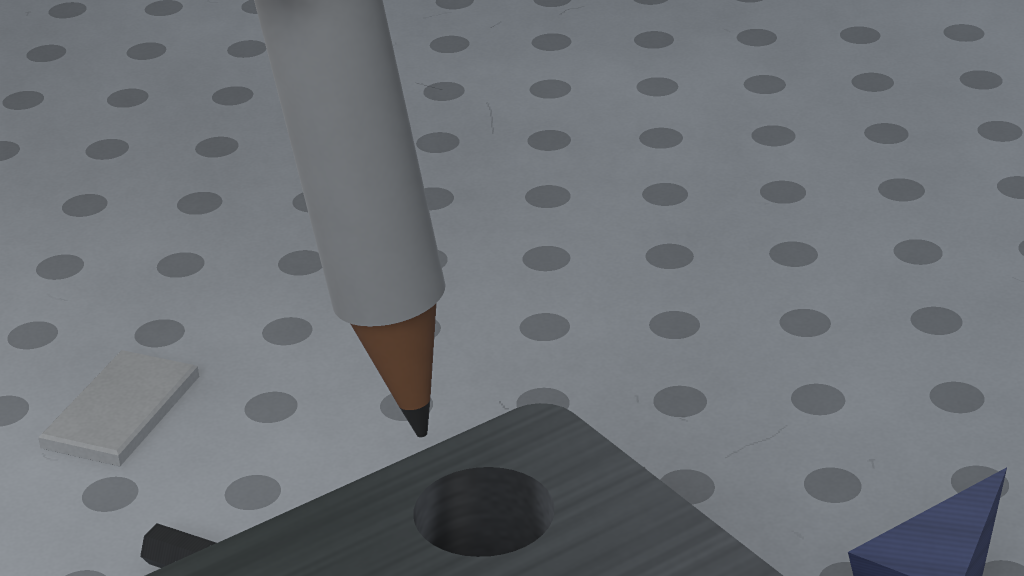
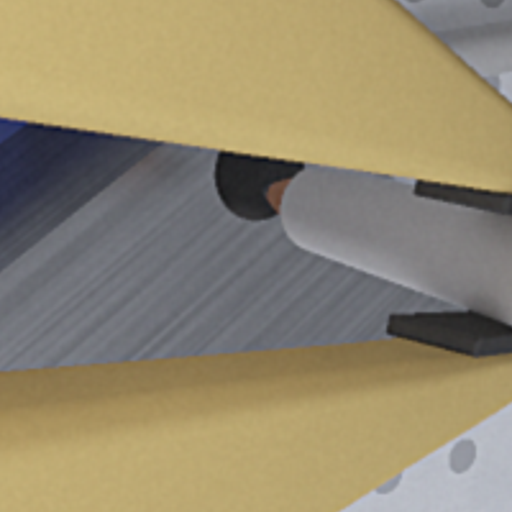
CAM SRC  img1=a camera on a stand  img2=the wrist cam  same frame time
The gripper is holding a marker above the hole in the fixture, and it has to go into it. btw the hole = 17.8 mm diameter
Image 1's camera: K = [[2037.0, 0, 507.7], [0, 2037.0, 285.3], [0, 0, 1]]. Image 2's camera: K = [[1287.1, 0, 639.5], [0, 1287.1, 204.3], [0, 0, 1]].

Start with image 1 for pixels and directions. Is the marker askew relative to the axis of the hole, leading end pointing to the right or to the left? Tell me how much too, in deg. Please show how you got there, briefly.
Leading end at (422, 434)
50 mm back along its center line: (334, 64)
If it were straight, that would be at (394, 65)
The difference has a component of 60.3 px to the left
At about 9.17 px/mm, that's 60.3 / 9.17 = 6.6 mm
Its back end leans asin(6.6 / 50) = 8° that way, so its leading end points to the right
Final answer: right, 8 deg
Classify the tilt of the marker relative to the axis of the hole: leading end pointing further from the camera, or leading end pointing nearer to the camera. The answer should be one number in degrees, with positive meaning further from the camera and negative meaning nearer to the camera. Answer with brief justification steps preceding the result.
If it were straight, the marker would be seen about 53° from end-on
It's seen about 56° from end-on
Its back end leans 56 - 53 = 3° further from the camera, so its leading end points nearer to the camera
Final answer: -3
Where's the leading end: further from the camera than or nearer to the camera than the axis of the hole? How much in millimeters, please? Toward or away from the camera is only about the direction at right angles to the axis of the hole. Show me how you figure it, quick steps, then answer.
Image 1: leading end at (422, 434), hole at (483, 510)
Image 2: leading end at (266, 190), hole at (261, 170)
Let g be the gap along the axis, d the offset away from image 1's camera, and s the offset to the right in image 1
s ≈ -7.0 mm
In image 1 it looks 9.7 mm out along the axis: 0.78 g + 0.63 d + 0.01 s = 9.7
In image 2 it looks 2.9 mm across the axis (down is positive): -0.93 d - 0.36 s = 2.9
Solving: g = 12.9 mm, d = -0.4 mm
Final answer: nearer, 0.4 mm
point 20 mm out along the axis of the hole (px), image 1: (476, 380)
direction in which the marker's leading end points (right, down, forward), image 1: [0.17, 0.85, 0.50]
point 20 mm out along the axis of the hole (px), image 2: (327, 188)
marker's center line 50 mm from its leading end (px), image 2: (424, 239)
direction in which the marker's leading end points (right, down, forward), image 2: [-0.64, -0.14, 0.75]
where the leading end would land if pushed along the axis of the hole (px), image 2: (224, 178)
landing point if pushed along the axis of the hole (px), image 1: (428, 516)
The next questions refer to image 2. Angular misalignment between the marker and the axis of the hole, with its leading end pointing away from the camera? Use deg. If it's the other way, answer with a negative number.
+8
